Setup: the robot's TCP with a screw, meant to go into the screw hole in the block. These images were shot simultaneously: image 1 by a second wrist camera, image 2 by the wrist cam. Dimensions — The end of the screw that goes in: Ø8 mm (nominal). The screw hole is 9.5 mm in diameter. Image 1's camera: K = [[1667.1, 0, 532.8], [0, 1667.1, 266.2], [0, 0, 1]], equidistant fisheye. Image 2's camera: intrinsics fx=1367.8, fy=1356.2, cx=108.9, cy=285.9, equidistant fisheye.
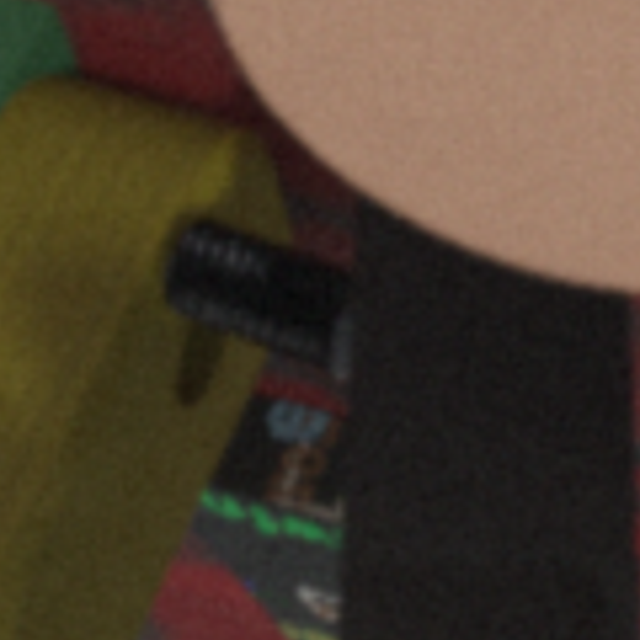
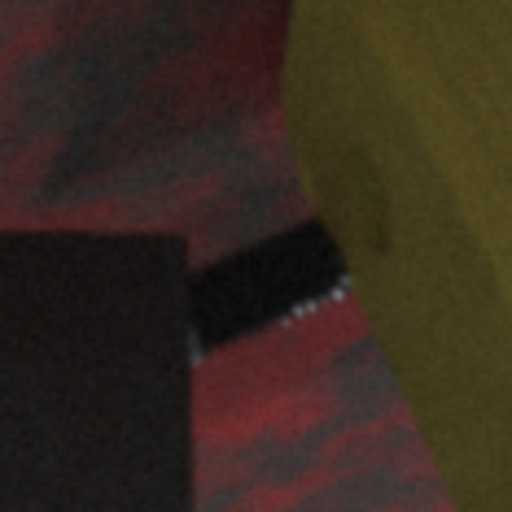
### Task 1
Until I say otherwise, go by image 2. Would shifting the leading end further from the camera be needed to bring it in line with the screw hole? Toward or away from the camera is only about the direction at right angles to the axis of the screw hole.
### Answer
No
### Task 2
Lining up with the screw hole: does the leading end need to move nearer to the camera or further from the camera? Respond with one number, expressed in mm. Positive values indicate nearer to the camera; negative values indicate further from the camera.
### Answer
11.9
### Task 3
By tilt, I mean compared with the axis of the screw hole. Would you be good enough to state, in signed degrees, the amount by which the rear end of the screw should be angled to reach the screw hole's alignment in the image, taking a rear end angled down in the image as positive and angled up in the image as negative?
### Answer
-6°
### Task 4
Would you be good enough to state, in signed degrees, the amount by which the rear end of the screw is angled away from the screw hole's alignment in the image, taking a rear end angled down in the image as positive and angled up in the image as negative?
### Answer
+6°
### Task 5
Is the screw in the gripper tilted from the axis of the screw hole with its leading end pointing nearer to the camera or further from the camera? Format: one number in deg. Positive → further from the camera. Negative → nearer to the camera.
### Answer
-2
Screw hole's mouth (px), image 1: (203, 353)
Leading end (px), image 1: (189, 264)
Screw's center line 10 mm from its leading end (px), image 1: (302, 307)
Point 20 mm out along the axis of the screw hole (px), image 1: (430, 428)
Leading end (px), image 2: (331, 254)
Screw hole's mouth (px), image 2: (366, 198)
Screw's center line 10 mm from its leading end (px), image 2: (229, 300)
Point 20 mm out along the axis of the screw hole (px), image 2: (130, 272)
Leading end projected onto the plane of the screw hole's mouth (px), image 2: (336, 252)
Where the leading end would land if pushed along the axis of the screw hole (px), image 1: (183, 262)
